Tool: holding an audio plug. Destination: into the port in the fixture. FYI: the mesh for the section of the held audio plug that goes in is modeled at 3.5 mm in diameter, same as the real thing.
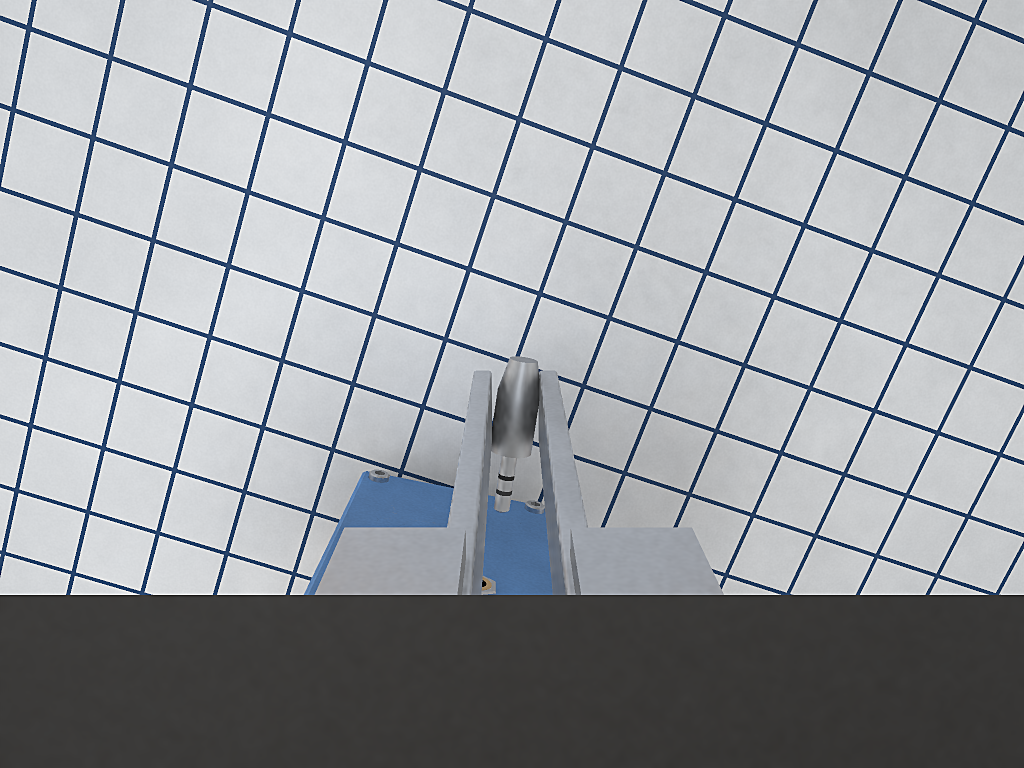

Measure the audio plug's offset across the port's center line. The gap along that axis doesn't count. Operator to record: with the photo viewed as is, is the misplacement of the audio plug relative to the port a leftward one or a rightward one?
Rightward
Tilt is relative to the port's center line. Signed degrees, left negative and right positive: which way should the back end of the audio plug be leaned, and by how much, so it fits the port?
+4°
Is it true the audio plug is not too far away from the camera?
Yes
